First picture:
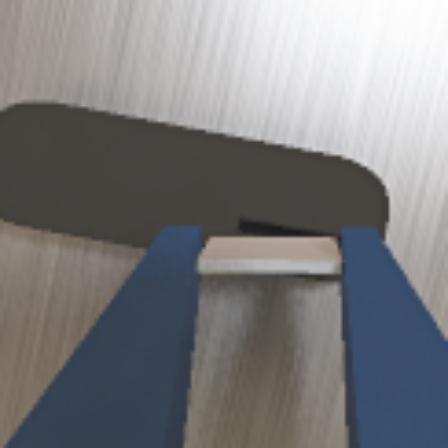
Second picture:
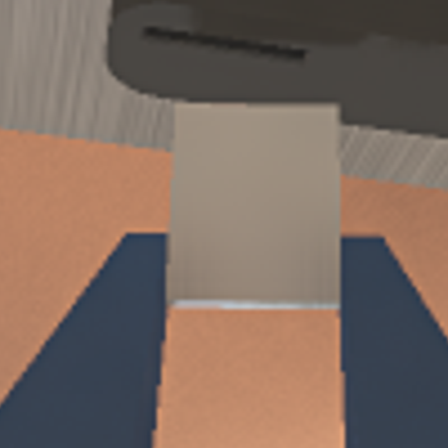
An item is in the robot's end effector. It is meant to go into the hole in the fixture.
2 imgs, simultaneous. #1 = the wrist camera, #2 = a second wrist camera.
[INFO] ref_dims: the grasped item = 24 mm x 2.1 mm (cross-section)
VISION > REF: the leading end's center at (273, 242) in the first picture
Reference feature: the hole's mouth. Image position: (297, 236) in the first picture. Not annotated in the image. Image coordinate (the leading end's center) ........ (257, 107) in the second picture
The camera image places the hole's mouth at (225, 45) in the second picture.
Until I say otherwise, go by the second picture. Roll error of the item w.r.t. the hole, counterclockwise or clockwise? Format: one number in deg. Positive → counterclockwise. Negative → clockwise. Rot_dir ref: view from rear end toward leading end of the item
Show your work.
Across its leading end, its midline runs from (175, 106) to (338, 108)
Matched to the hole, that would run from (176, 98) to (336, 115)
So it's rolled about 10° counterclockwise
Final answer: 10

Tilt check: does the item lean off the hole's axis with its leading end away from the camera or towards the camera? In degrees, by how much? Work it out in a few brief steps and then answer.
If it were straight, the item would be seen about 57° from end-on
It's seen about 57° from end-on
Its rear end leans 57 - 57 = 0°
Final answer: 0 degrees

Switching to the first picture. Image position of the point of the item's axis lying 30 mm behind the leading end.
(270, 264)

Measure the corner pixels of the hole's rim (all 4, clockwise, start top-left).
(240, 219), (356, 240), (354, 253), (238, 231)

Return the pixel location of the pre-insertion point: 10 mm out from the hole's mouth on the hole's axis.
(300, 242)

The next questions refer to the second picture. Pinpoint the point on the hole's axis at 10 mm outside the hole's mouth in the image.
(221, 101)

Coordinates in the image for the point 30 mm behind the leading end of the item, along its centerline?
(253, 292)

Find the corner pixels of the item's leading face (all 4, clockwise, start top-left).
(175, 102), (338, 104), (337, 112), (176, 110)

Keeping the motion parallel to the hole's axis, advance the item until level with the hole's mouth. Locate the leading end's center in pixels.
(261, 47)

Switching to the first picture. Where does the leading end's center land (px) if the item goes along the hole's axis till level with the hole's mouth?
(271, 235)
